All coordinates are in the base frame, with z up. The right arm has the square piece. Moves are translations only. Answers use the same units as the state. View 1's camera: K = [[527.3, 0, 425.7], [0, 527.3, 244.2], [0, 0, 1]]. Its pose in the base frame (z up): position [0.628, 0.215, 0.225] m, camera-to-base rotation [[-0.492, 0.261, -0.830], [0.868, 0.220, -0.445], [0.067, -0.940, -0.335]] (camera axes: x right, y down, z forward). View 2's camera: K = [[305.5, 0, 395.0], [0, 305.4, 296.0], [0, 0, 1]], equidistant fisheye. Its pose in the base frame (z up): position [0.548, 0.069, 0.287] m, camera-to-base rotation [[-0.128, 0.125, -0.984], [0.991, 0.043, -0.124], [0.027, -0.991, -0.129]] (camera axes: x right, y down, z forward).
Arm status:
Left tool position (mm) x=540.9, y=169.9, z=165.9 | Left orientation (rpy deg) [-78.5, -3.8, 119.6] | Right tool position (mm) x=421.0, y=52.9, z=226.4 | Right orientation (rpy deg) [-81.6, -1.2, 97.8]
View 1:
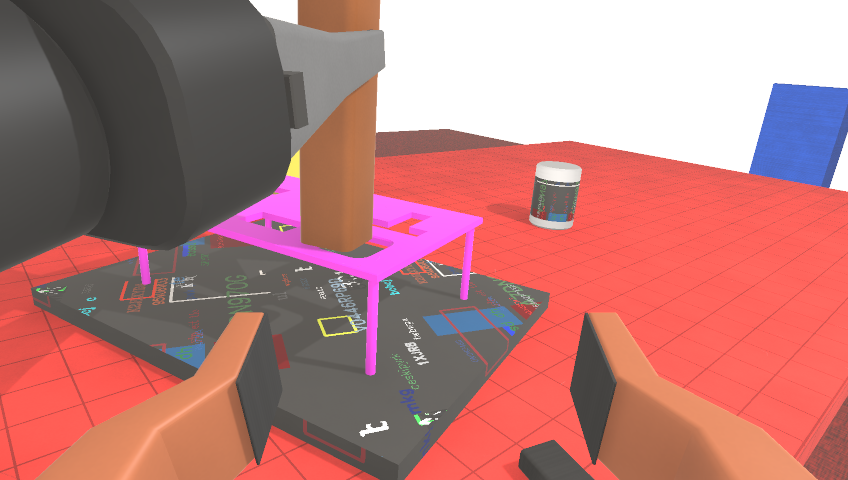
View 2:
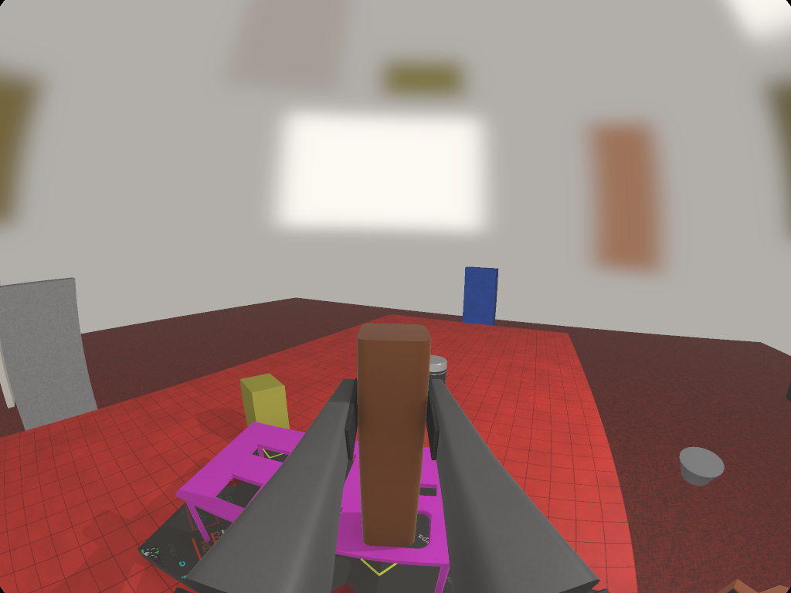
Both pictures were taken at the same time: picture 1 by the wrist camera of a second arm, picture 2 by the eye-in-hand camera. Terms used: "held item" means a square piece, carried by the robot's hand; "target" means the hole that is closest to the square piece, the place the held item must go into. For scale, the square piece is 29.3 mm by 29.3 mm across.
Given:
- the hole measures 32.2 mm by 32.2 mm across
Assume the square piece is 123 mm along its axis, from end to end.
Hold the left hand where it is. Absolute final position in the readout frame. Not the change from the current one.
x=540.9, y=169.9, z=165.9
